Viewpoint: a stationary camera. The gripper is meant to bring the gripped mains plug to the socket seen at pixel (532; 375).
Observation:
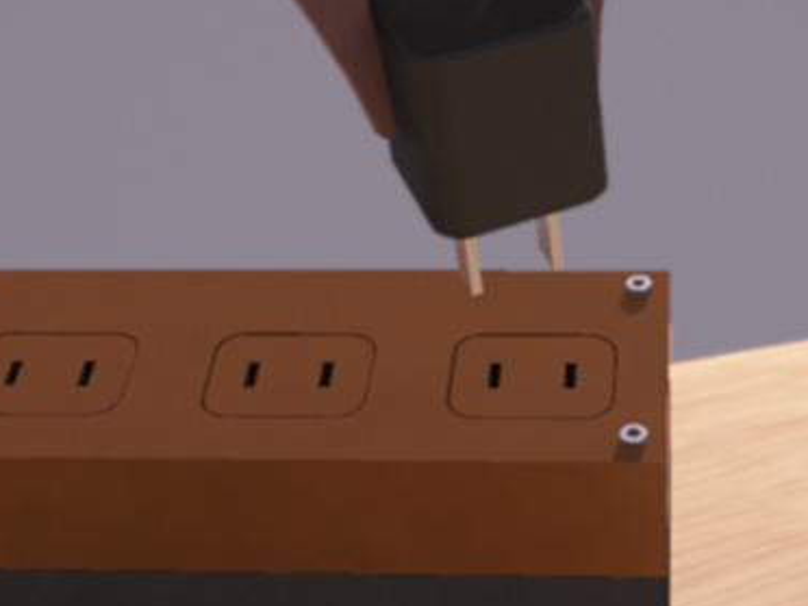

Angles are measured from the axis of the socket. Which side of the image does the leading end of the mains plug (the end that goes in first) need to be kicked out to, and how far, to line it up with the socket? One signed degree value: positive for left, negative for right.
3°
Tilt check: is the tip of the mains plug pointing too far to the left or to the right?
right
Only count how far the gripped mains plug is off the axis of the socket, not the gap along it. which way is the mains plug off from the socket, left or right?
left
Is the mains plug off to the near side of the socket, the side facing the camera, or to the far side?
near
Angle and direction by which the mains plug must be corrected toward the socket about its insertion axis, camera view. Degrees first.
24° clockwise
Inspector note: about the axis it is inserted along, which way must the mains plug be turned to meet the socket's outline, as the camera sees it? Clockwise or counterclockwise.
clockwise
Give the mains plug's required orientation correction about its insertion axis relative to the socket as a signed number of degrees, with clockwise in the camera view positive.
24°
